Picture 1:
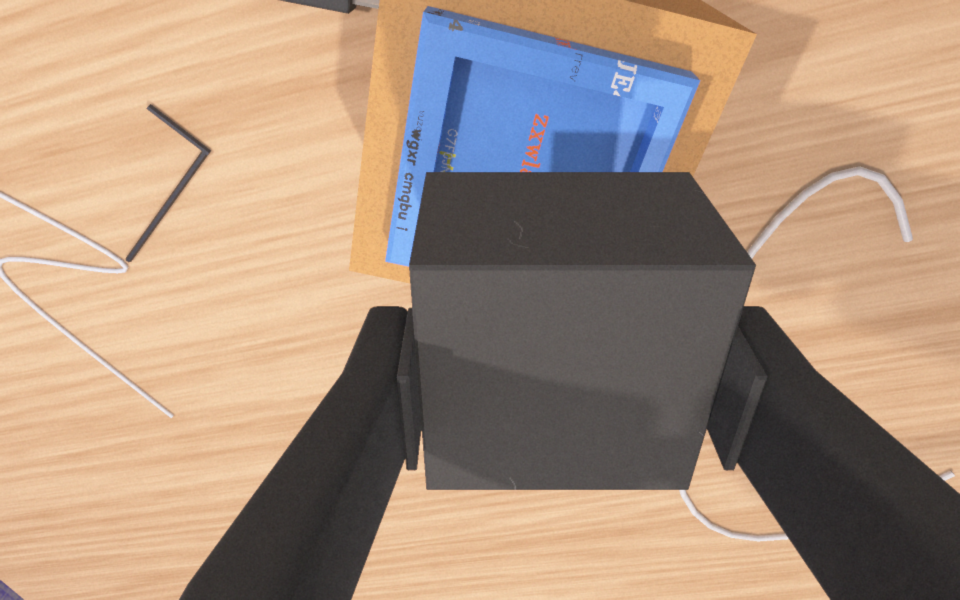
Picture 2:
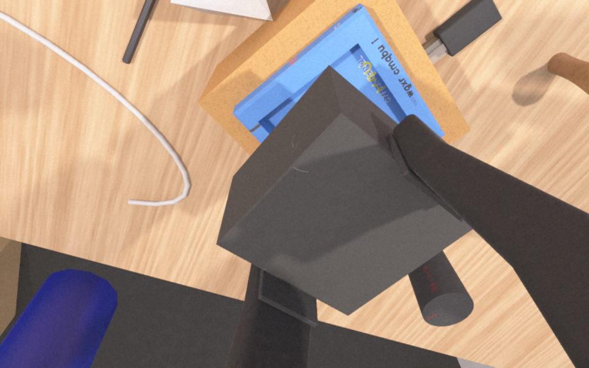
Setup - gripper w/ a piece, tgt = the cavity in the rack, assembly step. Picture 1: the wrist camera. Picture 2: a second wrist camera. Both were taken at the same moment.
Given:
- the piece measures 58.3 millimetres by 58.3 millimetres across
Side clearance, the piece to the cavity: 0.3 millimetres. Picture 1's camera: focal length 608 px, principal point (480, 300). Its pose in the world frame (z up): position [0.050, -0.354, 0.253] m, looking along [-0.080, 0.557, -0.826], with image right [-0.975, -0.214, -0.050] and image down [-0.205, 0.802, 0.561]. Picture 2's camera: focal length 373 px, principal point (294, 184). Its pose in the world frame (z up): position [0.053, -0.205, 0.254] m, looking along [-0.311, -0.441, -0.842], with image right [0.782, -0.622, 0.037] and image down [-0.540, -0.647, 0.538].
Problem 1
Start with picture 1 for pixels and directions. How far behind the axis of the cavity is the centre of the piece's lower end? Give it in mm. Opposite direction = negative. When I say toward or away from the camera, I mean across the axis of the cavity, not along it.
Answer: 9.1
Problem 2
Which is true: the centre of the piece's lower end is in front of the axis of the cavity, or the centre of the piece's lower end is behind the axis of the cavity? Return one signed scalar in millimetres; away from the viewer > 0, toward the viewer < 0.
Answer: 9.1
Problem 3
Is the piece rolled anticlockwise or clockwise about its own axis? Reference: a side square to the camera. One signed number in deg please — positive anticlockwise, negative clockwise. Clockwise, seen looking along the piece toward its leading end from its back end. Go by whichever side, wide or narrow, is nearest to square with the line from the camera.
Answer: -12
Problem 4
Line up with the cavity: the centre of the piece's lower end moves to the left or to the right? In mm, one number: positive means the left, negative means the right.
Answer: 2.6
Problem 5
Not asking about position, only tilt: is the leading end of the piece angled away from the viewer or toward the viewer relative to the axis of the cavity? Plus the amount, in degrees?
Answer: Toward, 1°
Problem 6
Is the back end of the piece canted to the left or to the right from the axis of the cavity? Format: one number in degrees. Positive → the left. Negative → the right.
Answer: -3
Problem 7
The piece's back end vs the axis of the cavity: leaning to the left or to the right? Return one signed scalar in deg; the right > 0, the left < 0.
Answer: 3
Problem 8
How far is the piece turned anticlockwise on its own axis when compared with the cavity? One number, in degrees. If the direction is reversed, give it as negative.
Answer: 12
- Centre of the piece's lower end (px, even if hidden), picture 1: (548, 281)
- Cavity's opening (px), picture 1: (532, 180)
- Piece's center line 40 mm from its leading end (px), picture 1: (568, 392)
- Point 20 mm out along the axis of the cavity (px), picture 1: (534, 210)
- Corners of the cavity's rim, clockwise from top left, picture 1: (455, 56), (664, 106), (595, 281), (419, 243)
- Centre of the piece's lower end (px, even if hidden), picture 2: (334, 166)
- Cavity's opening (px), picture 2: (341, 129)
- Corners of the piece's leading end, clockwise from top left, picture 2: (329, 66), (435, 157), (337, 240), (235, 175)
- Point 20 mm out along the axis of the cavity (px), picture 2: (347, 147)
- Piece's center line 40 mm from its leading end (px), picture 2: (345, 234)
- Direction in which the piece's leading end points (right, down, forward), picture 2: [0.00, -0.57, 0.82]
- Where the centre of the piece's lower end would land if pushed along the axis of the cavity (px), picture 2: (323, 124)
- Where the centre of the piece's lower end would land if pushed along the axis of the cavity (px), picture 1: (543, 207)
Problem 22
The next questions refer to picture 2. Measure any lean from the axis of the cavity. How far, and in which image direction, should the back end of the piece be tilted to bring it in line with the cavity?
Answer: 3° to the right
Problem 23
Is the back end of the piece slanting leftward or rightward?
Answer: It slants leftward.
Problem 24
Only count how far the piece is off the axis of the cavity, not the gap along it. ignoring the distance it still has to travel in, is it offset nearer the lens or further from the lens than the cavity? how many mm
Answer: nearer the lens, 5.4 mm
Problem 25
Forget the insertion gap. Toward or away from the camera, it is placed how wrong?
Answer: Too much toward the camera
